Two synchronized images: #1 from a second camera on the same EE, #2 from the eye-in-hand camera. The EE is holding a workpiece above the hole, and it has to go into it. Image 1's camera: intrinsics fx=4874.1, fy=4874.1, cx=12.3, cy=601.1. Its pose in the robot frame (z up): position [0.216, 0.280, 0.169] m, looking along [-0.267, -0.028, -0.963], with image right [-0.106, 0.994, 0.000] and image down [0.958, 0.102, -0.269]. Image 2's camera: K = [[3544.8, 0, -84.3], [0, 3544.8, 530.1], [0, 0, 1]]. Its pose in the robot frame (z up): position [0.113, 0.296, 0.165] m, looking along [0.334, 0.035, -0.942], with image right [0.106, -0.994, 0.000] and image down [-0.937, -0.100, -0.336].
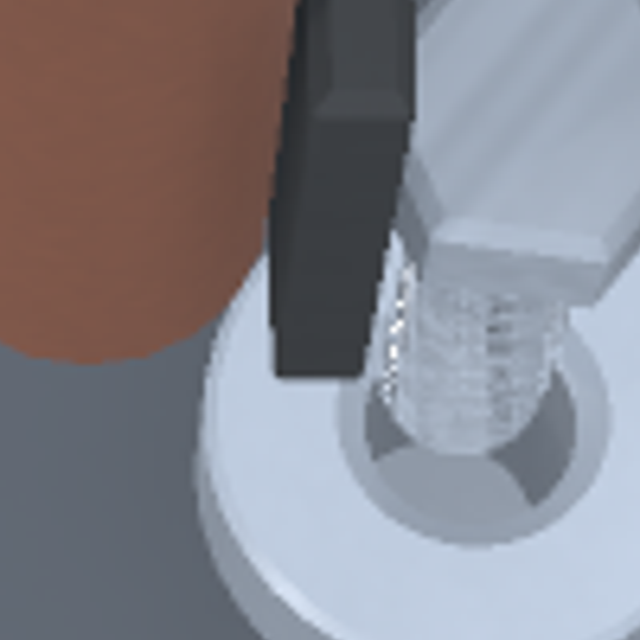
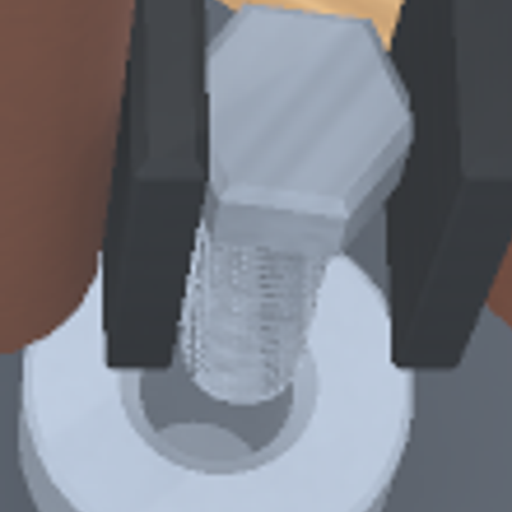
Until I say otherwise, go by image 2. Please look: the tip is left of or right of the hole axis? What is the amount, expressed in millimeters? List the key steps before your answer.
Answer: Tip at (241, 351), hole at (218, 381)
Gap along the axis ≈ 3.3 mm
Pushed straight in, it lands at (234, 381)
Its miss has a component of 15.6 px right
Scale that way ≈ 23.98 px/mm
Offset = 15.6 / 23.98 = 0.7 mm
Answer: Right, 0.7 mm
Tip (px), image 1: (461, 379)
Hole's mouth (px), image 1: (473, 414)
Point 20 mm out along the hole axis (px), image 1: (542, 183)
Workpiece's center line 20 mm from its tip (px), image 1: (529, 138)
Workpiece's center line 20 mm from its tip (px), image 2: (289, 135)
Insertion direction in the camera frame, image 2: [0.00, 0.34, 0.94]
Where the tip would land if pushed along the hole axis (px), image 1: (451, 413)
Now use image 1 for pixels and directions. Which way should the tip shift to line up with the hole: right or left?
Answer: Right
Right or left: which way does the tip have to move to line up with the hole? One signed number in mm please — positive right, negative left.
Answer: 0.6
